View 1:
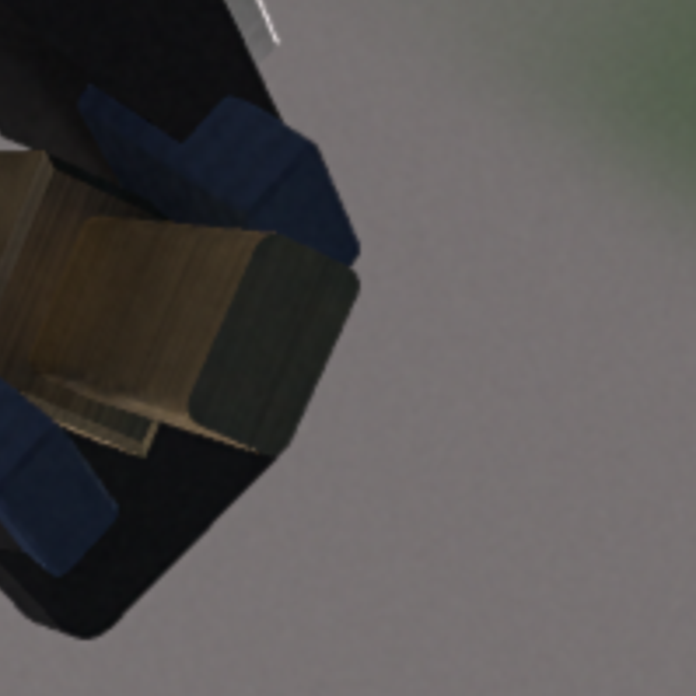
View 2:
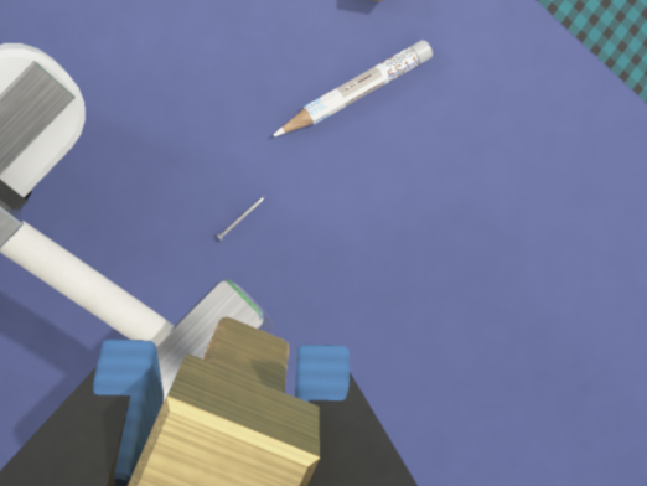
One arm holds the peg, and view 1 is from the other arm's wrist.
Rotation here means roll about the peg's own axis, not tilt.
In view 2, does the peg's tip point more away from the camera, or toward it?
away
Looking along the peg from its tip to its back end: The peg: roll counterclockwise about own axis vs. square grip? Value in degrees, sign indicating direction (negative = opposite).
21.5
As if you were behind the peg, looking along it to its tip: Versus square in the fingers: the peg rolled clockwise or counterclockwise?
clockwise
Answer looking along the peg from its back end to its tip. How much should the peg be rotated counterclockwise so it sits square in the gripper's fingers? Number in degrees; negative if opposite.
21.5
